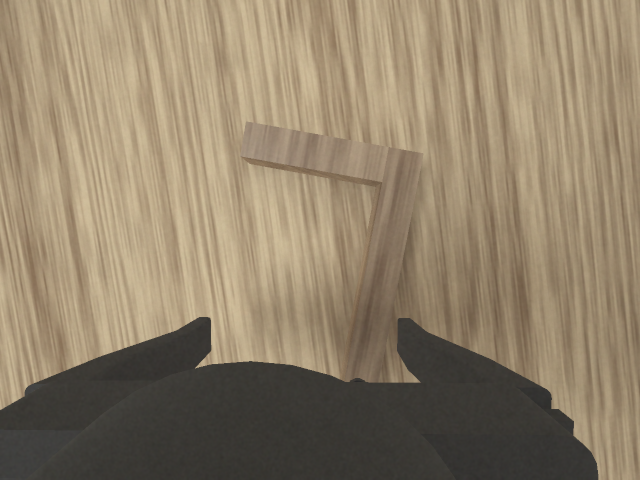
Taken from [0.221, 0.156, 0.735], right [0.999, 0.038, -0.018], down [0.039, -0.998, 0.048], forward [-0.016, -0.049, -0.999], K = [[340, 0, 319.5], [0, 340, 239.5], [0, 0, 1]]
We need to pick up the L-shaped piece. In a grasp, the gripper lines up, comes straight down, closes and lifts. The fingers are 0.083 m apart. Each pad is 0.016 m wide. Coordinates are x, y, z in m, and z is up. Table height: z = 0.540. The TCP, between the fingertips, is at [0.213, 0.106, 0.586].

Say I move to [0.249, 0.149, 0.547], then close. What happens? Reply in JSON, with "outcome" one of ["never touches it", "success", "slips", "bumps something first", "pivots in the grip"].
{"outcome": "success"}

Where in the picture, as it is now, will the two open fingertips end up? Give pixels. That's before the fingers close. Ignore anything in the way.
[300, 237] and [451, 237]

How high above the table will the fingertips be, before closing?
0.007 m

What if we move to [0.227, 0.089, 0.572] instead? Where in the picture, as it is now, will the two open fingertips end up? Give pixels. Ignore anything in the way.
[247, 359] and [417, 360]

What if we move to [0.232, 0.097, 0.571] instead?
[258, 343] and [427, 344]

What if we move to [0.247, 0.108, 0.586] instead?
[286, 333] and [474, 334]

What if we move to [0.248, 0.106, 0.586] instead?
[288, 338] and [476, 339]

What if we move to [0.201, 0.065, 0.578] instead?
[189, 412] and [363, 414]

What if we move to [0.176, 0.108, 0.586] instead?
[129, 326] and [314, 327]

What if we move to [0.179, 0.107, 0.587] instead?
[132, 330] and [318, 330]
